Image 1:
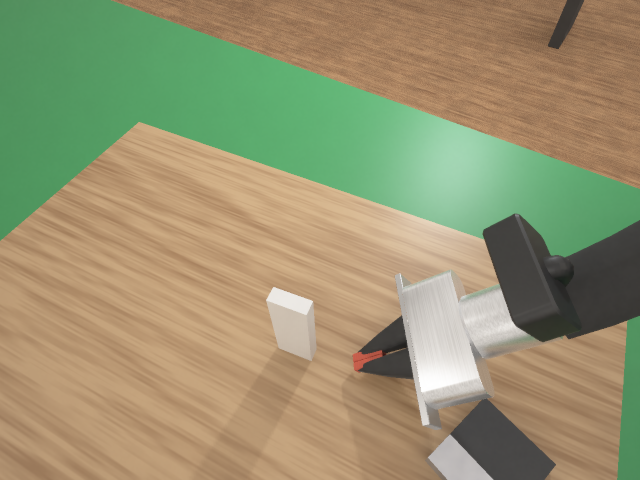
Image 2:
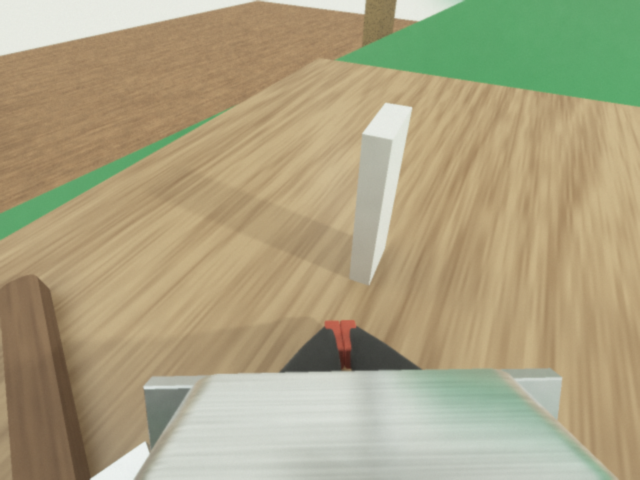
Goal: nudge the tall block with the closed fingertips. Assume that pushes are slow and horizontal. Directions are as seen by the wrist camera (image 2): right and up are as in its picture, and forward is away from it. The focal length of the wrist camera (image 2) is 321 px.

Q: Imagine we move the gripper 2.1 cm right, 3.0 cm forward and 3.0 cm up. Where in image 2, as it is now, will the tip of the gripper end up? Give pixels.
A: (373, 263)

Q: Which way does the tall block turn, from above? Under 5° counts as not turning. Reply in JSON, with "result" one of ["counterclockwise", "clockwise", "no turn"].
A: {"result": "counterclockwise"}

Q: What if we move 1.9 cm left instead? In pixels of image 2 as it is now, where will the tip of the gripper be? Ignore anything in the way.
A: (301, 328)

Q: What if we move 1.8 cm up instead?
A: (339, 292)
